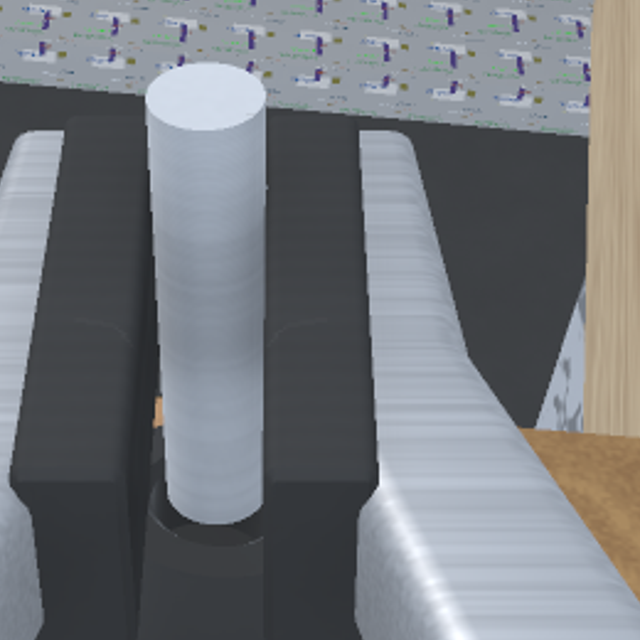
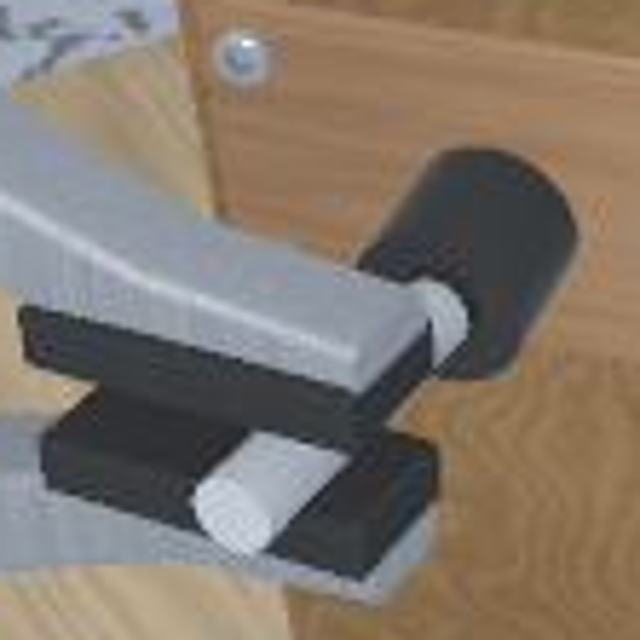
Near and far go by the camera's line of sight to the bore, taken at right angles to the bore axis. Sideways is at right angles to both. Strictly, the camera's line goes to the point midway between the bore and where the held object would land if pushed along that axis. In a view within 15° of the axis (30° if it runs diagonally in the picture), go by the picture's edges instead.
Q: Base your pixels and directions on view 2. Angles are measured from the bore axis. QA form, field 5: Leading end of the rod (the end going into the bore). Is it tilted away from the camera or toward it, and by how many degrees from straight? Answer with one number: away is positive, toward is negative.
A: 2.5°
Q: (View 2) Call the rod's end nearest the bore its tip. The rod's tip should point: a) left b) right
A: a
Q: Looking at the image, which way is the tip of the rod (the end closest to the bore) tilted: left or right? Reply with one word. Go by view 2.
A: right
